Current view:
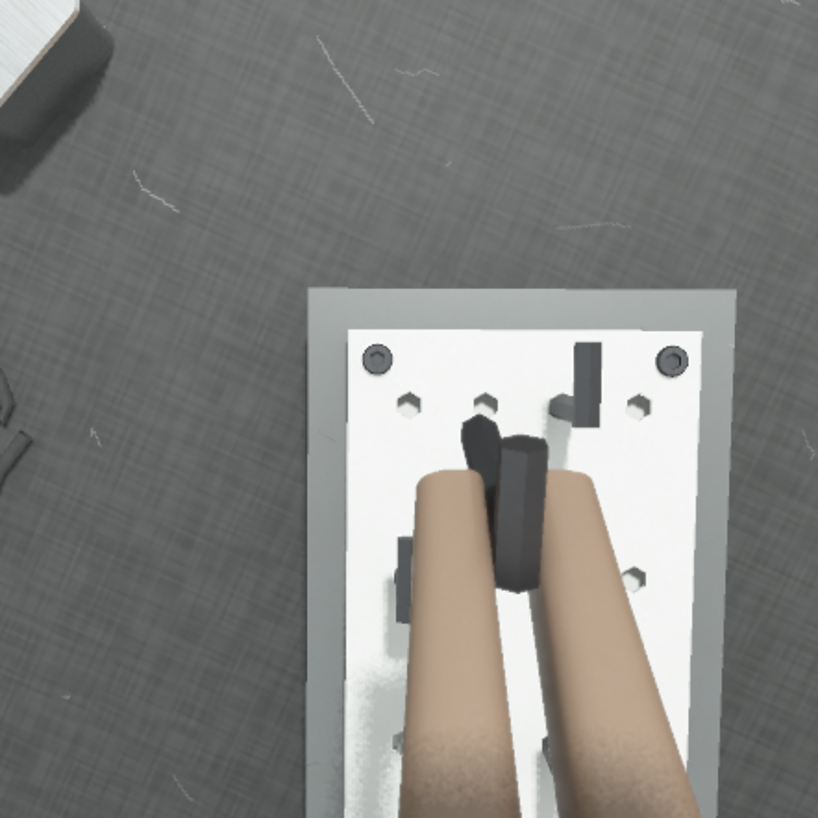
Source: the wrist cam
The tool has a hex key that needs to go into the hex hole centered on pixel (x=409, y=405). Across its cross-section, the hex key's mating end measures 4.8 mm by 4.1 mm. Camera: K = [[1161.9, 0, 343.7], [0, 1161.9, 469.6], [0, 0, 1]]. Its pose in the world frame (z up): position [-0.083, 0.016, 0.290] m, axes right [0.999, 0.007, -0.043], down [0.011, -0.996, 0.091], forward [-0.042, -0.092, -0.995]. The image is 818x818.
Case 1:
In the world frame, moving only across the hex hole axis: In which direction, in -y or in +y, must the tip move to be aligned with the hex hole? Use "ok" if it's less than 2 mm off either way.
ok
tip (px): (478, 431)
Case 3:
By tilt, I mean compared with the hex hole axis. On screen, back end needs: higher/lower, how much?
Higher, 18°
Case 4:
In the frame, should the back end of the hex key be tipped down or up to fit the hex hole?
up
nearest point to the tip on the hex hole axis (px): (417, 429)
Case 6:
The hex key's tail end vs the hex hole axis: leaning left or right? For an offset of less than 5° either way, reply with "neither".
neither
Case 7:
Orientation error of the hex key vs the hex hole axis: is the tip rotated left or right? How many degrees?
left, 2°
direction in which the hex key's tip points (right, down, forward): [0.00, -0.39, 0.92]
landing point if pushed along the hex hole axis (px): (448, 406)
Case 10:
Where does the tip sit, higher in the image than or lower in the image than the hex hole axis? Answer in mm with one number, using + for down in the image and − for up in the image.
0
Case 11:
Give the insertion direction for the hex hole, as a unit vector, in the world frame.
[0.00, 0.00, -1.00]
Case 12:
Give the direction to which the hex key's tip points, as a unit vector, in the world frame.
[-0.04, 0.30, -0.95]
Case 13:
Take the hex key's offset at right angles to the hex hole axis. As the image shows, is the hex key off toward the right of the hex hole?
Yes
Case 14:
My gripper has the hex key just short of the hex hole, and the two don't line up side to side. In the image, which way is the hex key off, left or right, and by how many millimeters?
Right, 7 mm
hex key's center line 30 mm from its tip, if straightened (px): (501, 450)
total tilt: 18°
